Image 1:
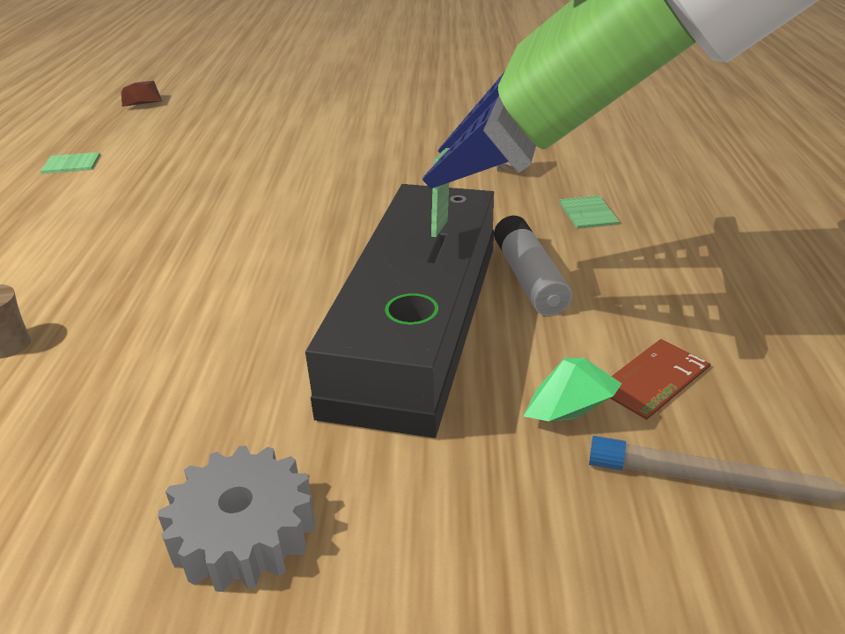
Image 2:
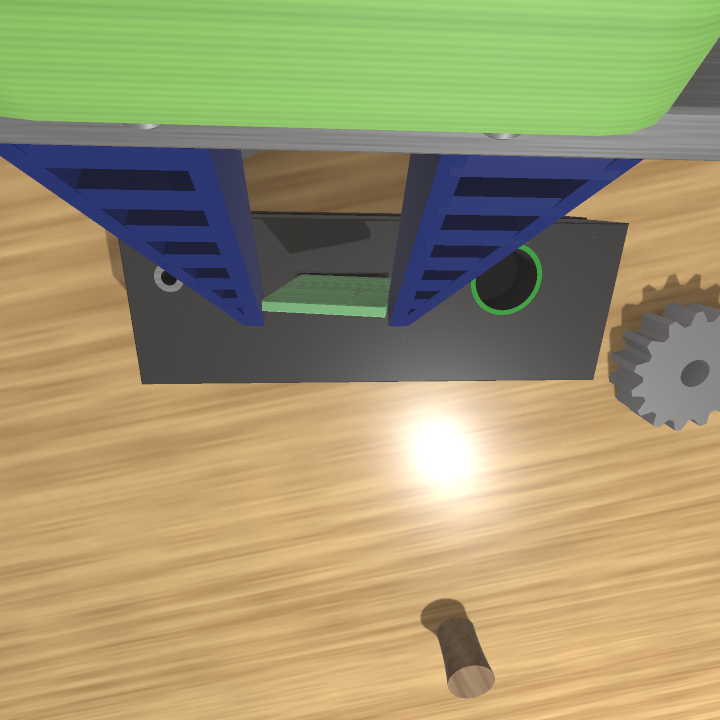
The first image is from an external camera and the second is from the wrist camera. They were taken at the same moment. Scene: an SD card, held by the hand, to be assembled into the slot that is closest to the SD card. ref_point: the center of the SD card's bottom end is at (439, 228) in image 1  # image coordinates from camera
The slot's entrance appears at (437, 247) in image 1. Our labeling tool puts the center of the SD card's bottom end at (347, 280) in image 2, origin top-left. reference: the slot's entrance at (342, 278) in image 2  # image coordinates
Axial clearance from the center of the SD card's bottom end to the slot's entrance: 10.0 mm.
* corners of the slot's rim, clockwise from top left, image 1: (440, 233), (446, 234), (434, 262), (428, 261)
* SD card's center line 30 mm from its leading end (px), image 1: (442, 158)
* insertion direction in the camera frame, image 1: [0.02, 0.81, 0.59]
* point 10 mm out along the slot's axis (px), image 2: (343, 285)
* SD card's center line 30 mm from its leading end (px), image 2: (324, 306)
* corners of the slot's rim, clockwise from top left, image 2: (297, 273), (386, 274), (385, 283), (297, 283)
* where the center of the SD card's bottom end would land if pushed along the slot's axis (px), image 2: (345, 273)
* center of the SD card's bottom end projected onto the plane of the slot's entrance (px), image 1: (439, 248)

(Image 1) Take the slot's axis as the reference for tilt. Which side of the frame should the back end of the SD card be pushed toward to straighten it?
Left

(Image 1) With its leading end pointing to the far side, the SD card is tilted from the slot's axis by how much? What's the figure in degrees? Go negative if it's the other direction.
-12

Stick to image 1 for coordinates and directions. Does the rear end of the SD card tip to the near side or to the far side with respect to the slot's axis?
far side

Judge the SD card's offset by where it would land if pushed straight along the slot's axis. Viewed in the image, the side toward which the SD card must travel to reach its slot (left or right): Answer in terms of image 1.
Left

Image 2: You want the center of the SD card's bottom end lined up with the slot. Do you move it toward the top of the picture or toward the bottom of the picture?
down

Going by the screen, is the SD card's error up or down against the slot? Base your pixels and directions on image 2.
The error is up on the screen.
